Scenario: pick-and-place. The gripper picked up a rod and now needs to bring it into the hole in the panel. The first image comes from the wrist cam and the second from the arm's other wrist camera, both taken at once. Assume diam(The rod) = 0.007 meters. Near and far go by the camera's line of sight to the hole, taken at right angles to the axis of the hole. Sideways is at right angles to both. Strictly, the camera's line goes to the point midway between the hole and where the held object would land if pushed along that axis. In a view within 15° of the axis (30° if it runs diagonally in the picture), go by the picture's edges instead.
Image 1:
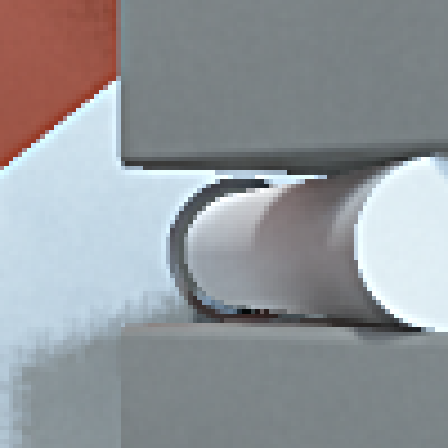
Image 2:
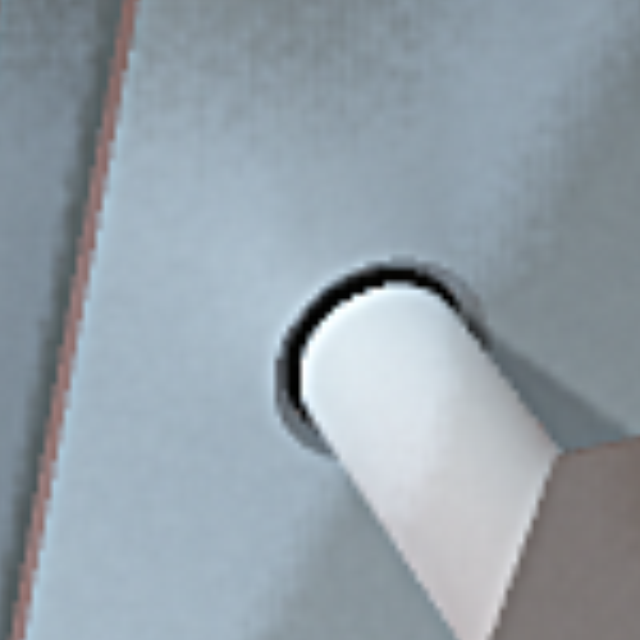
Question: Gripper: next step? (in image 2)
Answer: It's lined up and straight, so guide it straight in.
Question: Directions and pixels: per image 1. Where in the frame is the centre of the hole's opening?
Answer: [242, 251]
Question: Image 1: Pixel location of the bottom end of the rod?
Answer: [242, 250]
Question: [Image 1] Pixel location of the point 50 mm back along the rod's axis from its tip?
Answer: [422, 243]
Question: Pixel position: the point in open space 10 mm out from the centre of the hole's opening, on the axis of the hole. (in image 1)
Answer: [267, 250]
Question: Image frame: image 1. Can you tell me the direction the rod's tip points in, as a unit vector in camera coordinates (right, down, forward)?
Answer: [0.07, -0.01, 1.00]
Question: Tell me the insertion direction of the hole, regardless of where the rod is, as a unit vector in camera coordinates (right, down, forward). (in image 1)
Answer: [0.07, -0.01, 1.00]
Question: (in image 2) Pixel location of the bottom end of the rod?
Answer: [381, 363]
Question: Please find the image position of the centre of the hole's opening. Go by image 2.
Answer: [381, 363]
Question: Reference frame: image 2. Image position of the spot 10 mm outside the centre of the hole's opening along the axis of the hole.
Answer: [468, 485]
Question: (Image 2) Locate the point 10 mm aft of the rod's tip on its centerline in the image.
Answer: [468, 486]
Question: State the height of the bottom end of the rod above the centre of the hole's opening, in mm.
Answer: 0.2 mm
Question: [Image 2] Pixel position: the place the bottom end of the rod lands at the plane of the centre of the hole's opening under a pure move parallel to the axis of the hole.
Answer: [380, 362]
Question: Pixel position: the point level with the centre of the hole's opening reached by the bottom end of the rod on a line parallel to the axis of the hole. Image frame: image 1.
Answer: [242, 250]
